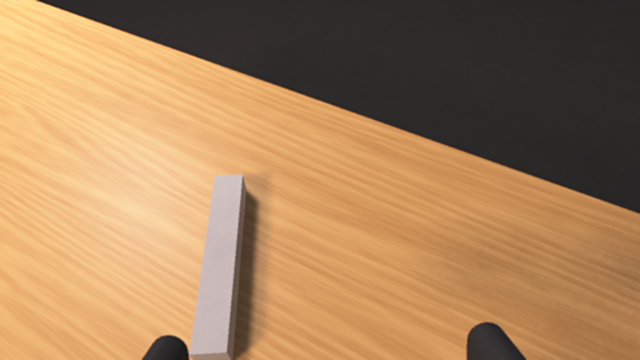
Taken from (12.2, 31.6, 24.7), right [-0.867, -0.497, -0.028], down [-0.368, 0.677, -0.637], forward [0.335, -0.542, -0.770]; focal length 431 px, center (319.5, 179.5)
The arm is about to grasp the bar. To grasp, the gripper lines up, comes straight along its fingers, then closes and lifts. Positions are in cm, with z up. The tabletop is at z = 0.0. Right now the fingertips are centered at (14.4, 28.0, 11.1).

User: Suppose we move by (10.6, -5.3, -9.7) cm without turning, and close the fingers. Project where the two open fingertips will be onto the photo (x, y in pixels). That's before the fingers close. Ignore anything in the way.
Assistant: (156, 248) and (290, 243)

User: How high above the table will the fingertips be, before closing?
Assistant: 1.4 cm

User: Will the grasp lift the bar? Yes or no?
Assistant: Yes
